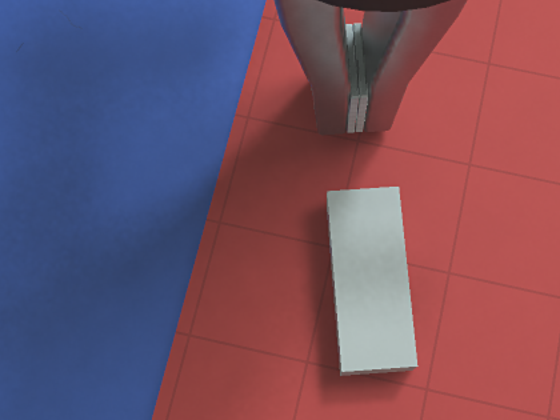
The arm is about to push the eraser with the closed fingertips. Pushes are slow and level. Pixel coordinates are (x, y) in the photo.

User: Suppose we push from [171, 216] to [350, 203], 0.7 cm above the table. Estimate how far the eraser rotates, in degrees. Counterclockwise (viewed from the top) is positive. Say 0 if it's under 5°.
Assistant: -31
